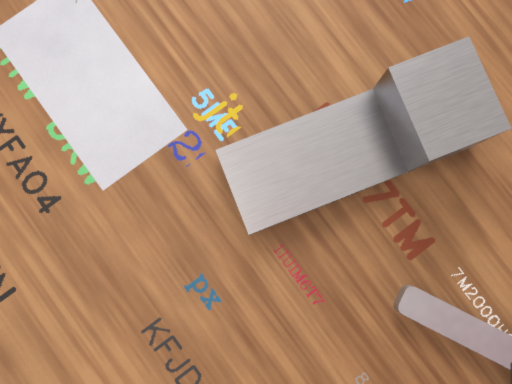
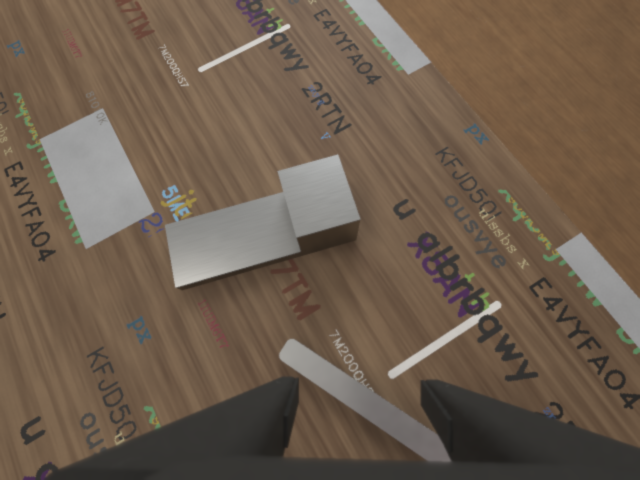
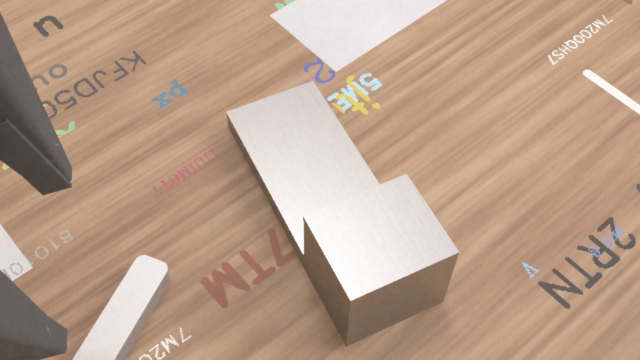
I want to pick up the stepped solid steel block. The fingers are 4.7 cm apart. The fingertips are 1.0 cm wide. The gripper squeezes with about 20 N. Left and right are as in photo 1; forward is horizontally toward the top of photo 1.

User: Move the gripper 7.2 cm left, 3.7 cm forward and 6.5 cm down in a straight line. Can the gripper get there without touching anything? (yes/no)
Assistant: yes
